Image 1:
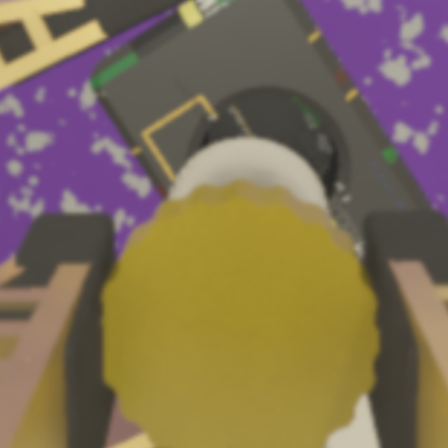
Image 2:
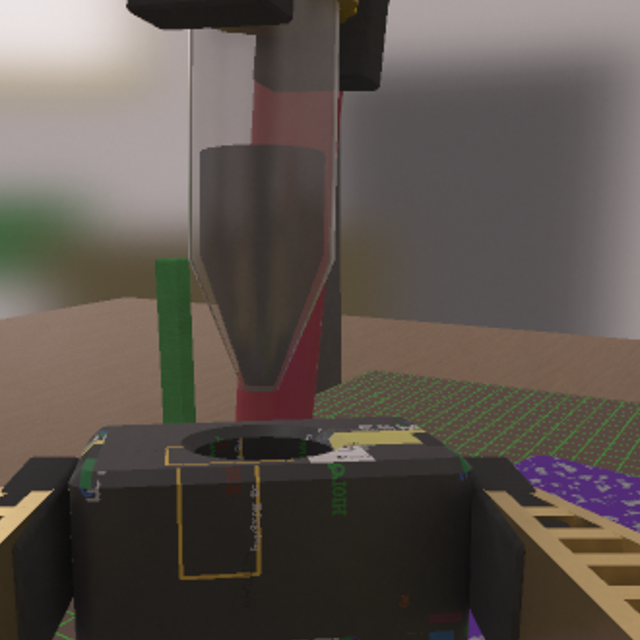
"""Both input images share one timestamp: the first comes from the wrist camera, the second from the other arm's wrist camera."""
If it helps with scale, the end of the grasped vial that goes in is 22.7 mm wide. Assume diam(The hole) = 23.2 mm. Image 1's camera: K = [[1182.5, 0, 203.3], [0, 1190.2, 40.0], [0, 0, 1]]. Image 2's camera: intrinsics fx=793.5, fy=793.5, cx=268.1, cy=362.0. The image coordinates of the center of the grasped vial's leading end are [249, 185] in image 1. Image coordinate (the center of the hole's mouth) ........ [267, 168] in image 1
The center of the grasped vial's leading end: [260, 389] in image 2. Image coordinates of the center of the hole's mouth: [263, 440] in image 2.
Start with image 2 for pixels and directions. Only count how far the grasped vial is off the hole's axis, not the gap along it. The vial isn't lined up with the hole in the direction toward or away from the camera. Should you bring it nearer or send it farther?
Farther
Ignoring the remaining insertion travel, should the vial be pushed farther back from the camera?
Yes.
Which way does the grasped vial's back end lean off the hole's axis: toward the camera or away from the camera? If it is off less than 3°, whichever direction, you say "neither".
neither
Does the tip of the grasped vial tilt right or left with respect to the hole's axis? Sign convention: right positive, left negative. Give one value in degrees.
-1.3
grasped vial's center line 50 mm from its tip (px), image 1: [241, 287]
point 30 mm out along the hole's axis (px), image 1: [264, 211]
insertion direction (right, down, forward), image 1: [0.07, -0.09, 0.99]
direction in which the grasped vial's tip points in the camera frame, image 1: [0.06, -0.11, 0.99]
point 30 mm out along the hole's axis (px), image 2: [261, 256]
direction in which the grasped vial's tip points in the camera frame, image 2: [-0.01, 0.99, 0.12]
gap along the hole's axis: 9.0 mm
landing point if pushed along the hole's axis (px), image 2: [260, 444]
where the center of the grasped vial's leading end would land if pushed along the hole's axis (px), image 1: [250, 174]
